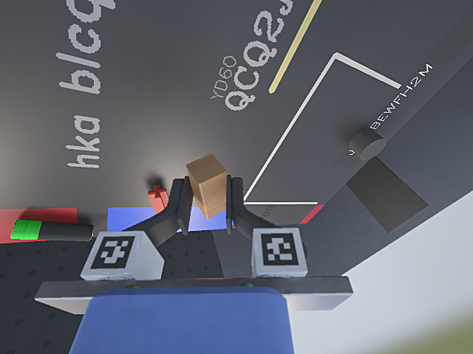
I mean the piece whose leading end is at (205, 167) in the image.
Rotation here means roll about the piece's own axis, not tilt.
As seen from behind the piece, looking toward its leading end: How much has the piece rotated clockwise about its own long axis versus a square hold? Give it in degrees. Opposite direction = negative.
32
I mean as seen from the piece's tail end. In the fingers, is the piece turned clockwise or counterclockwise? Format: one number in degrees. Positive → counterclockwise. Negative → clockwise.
-32
